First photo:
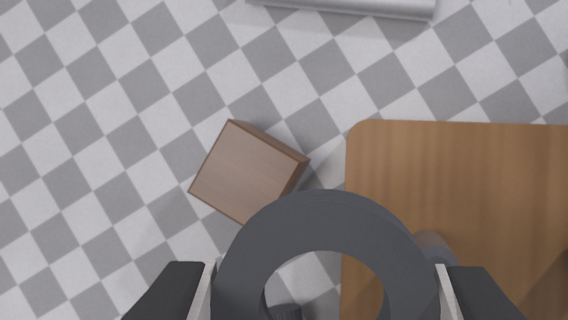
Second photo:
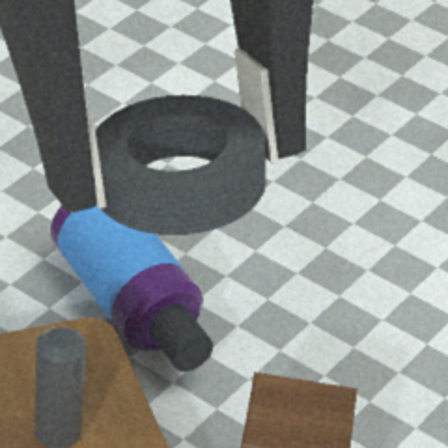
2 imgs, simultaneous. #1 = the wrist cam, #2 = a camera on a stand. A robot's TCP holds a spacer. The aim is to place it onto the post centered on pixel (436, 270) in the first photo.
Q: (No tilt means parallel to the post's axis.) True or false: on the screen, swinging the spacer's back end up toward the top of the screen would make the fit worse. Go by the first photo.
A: False

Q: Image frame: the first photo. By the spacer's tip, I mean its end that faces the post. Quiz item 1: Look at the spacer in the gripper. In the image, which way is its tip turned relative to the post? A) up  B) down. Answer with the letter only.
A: A

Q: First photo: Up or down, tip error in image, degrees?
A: Up 6.7°

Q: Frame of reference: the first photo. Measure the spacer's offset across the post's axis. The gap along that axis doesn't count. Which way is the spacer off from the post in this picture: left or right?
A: left

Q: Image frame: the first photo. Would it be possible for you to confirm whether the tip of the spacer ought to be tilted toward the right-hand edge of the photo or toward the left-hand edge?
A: It ought to be tilted toward the right-hand edge.

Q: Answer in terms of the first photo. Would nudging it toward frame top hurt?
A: Yes

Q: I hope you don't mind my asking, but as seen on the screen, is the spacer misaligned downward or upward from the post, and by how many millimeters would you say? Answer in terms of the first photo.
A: Upward, 4.2 mm

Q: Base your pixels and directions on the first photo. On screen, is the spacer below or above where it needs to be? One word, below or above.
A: above
